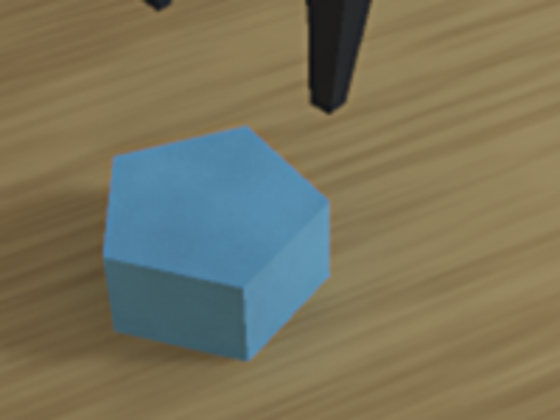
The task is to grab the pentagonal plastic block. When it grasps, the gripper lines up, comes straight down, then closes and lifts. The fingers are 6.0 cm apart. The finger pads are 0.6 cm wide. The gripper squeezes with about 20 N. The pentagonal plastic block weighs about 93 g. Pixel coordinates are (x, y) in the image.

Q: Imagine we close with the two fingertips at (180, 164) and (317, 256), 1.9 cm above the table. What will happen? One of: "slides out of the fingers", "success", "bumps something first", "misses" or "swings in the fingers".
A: success
